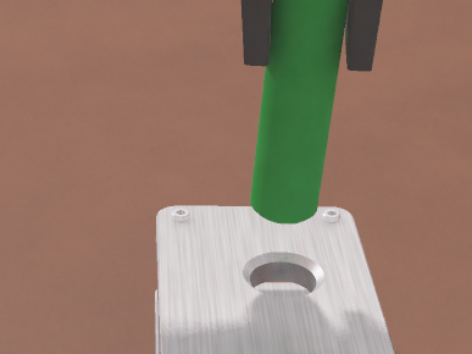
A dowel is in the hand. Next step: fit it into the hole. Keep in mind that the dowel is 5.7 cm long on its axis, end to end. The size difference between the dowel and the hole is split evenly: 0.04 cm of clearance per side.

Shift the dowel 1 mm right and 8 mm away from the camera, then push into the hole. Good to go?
Not yet. Swing the dowel's tail end 3° left, pivoting on its tip. Then make that move, and slide it straight in.
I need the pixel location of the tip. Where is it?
(283, 209)
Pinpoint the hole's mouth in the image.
(283, 273)
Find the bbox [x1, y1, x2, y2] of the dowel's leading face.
[255, 194, 310, 224]
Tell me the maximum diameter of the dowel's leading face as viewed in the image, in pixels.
55
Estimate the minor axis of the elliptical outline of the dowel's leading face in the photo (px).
29
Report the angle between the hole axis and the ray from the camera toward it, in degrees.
57
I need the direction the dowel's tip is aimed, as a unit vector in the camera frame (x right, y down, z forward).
[-0.12, 0.84, 0.53]
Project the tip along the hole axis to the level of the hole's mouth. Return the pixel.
(276, 293)
